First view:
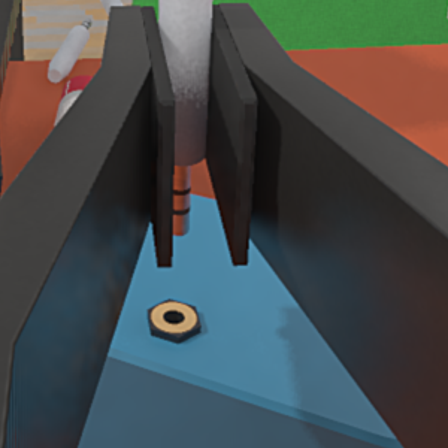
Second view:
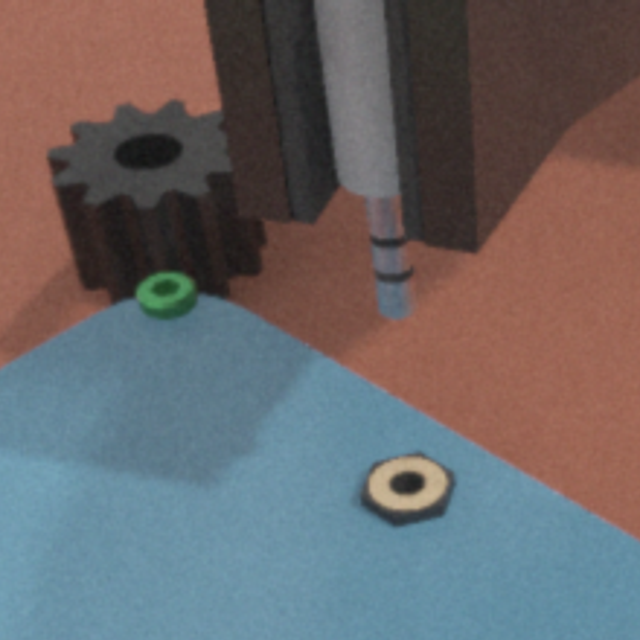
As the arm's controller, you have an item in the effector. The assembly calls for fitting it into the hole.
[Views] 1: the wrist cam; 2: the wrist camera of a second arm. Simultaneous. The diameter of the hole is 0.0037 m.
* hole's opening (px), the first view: [173, 317]
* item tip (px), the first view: [177, 232]
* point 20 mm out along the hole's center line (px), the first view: [176, 214]
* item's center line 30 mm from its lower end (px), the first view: [183, 56]
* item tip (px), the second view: [398, 311]
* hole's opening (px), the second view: [407, 483]
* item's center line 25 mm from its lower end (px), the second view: [368, 46]
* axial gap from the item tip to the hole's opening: 18 mm
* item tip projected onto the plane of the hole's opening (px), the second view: [416, 466]
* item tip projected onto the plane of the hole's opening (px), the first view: [175, 327]

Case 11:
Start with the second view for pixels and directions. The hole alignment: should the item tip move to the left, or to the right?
left

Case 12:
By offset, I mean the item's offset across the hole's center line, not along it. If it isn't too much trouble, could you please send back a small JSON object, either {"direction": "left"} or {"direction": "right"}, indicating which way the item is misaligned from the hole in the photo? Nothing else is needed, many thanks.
{"direction": "right"}

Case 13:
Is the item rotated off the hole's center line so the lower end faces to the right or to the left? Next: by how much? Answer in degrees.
0°

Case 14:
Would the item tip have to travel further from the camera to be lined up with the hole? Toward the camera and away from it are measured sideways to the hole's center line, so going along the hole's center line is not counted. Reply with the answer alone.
no
